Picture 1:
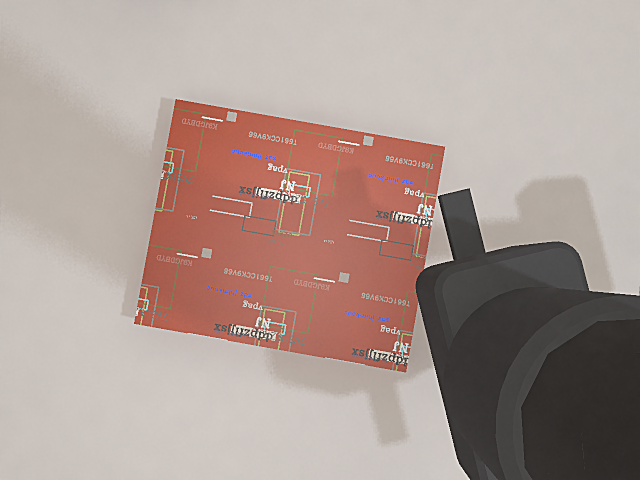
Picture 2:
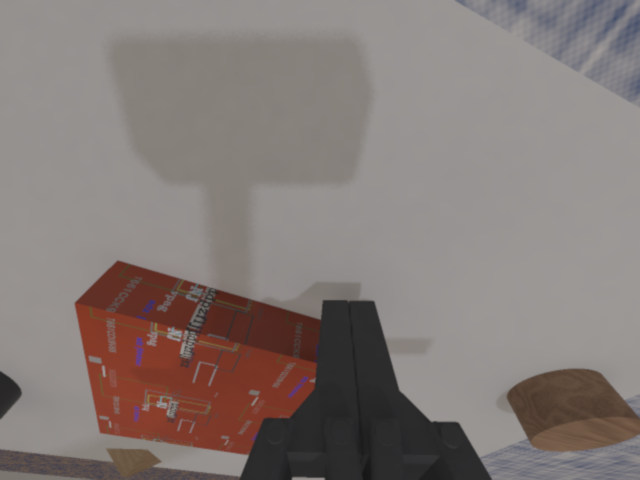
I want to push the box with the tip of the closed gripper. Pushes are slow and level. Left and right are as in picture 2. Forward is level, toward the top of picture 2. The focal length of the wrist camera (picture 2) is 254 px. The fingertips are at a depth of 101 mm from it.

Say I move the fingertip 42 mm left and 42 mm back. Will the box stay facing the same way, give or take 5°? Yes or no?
Yes
